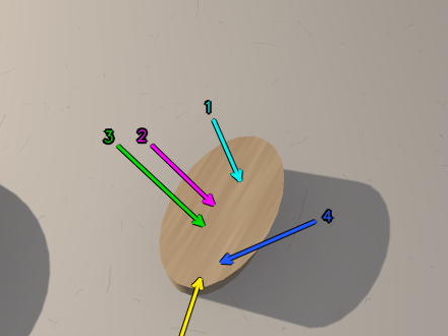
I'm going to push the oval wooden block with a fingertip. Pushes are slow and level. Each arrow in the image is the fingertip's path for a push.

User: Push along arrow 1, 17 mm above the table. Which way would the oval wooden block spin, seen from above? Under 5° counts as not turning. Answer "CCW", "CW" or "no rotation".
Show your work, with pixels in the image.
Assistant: The push goes from (213, 120) to (239, 179).
In the image, it goes mostly down.
The center of mass is at (221, 217).
The push's line passes right of the center of mass.
Pushing down, right of the center of mass, turns it clockwise.
Answer: CW
